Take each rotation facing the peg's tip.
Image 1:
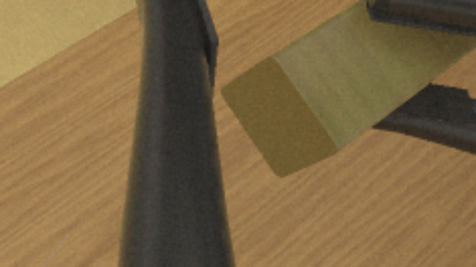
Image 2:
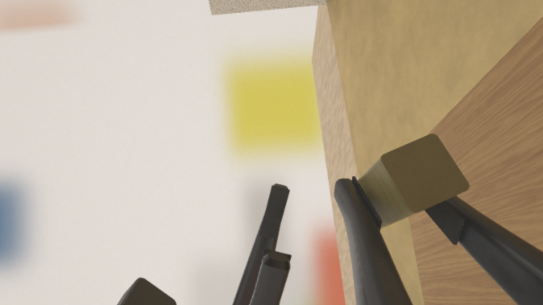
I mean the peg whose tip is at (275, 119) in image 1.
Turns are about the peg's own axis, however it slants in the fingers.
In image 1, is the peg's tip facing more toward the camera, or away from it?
Toward
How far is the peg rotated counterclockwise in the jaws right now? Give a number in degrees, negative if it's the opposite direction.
-23
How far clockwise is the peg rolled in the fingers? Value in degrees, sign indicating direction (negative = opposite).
+23
